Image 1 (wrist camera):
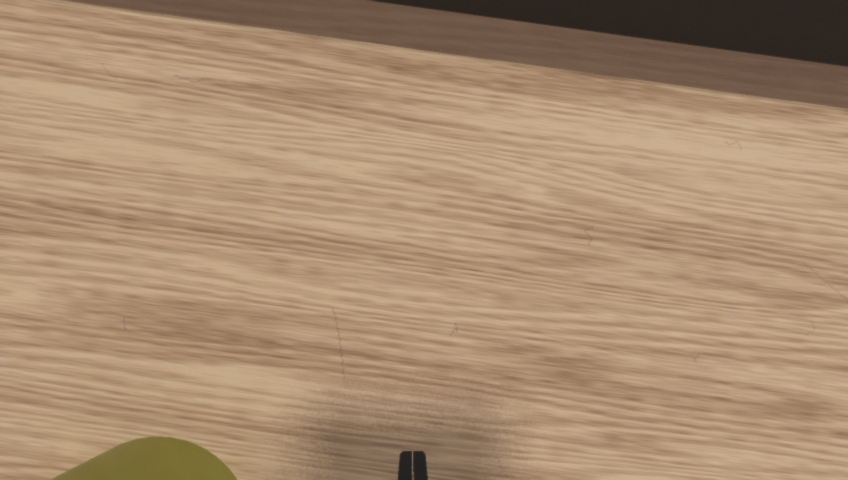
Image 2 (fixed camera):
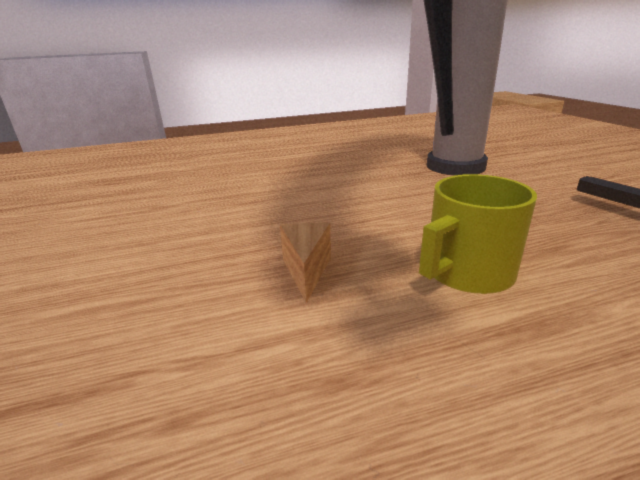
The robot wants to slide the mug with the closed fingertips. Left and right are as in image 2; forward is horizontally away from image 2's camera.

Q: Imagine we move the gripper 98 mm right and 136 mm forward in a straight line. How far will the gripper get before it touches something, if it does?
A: All the way
